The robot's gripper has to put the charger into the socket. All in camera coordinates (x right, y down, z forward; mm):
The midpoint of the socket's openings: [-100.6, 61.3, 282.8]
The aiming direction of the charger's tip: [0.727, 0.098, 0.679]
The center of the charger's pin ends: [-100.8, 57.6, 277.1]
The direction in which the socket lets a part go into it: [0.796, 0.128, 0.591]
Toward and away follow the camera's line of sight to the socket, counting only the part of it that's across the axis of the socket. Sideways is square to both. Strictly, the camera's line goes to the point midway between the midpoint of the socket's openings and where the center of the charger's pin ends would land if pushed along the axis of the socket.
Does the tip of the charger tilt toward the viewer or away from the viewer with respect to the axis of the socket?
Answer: Away
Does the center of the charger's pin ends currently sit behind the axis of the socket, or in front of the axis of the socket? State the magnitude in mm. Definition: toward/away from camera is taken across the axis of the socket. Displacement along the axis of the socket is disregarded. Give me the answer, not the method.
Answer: In front, 5 mm
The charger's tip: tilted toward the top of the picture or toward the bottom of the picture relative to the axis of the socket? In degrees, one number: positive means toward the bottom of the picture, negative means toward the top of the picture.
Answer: -3
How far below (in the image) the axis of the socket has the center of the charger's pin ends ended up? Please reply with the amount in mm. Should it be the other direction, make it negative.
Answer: -2
